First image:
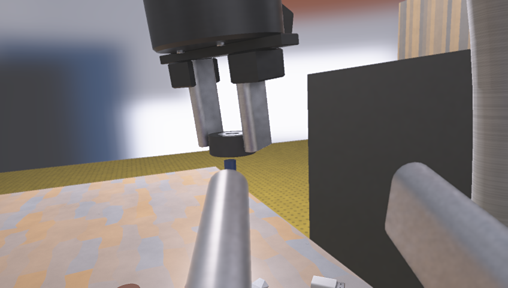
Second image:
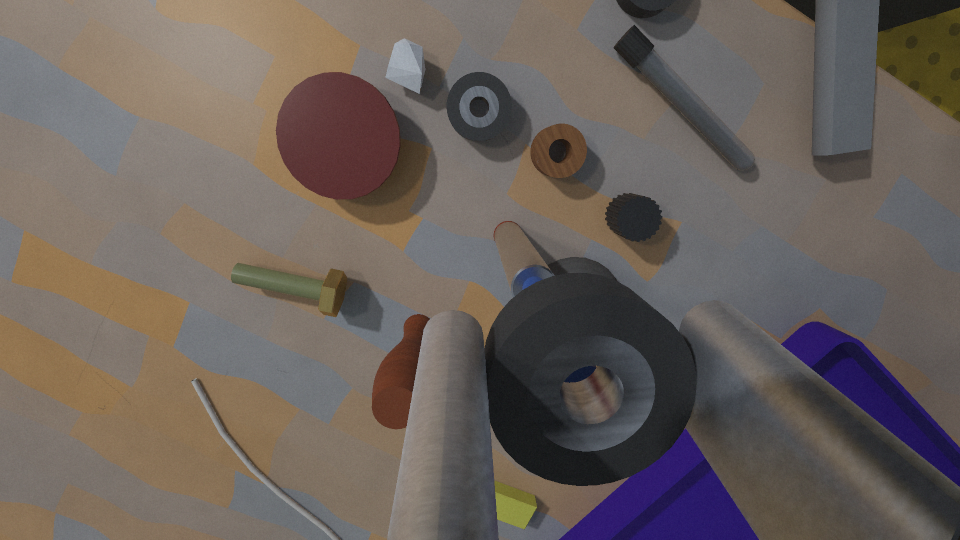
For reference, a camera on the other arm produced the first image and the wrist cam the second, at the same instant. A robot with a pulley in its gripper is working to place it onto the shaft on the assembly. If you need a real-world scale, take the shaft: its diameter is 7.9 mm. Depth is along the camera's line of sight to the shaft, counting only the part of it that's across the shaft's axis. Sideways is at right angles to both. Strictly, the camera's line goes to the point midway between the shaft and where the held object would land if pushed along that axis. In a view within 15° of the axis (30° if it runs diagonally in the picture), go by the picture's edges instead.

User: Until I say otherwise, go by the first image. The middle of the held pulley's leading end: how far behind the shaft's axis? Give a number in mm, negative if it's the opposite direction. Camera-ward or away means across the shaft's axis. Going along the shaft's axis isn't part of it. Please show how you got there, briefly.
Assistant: The first image: leading end at (233, 152), shaft at (229, 160)
The second image: leading end at (572, 357), shaft at (582, 383)
Let g be the gap along the axis, d the offset away from the first image's camera, and s the offset to the right in the first image
s ≈ 2.6 mm
In the first image it looks 4.8 mm out along the axis: 0.98 g + 0.21 d = 4.8
In the second image it looks -4.7 mm out along the axis: 0.51 g - 0.82 d - 0.25 s = -4.7
Solving: g = 3.4 mm, d = 7.0 mm
So: 7.0
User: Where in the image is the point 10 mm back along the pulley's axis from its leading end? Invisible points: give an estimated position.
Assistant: (232, 138)
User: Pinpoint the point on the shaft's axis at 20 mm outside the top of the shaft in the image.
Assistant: (228, 129)
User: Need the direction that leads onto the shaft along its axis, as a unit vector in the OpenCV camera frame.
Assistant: [0.04, 0.99, 0.15]
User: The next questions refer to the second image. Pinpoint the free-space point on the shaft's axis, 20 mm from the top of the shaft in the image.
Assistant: (615, 448)
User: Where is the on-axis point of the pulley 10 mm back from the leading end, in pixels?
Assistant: (586, 384)
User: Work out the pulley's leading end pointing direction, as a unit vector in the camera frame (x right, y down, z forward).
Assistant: [-0.02, -0.24, 0.97]
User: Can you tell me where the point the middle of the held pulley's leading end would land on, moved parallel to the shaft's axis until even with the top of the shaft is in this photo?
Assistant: (568, 350)
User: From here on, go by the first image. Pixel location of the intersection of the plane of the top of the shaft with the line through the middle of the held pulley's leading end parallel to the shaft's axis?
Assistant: (233, 157)
